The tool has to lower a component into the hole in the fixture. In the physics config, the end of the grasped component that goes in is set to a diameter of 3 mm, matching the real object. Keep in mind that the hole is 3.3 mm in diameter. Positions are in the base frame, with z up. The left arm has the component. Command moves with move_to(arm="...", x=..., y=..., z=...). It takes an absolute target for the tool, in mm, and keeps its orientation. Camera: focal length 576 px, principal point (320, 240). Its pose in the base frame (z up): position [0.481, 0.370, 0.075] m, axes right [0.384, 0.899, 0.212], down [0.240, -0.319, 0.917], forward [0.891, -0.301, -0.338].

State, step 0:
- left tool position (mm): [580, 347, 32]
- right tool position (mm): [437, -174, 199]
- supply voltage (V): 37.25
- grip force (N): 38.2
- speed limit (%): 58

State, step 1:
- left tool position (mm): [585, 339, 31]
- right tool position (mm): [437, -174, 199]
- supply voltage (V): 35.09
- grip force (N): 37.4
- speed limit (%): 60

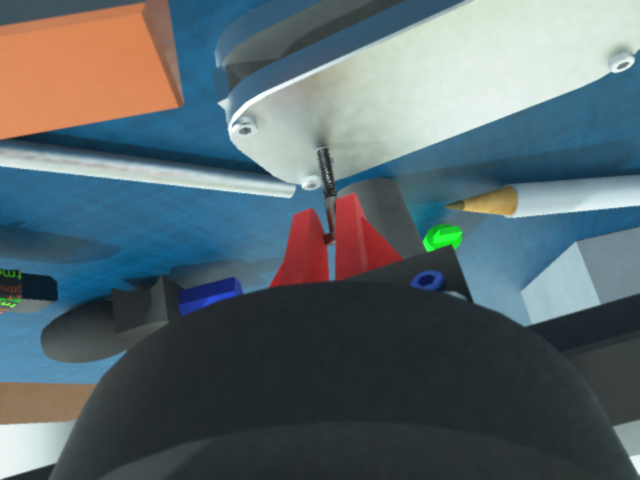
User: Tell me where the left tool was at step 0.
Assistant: [580, 347, 32]

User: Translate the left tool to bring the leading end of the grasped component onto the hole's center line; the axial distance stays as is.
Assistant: move_to(arm="left", x=592, y=338, z=31)

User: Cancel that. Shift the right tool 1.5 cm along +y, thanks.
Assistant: move_to(arm="right", x=437, y=-159, z=199)
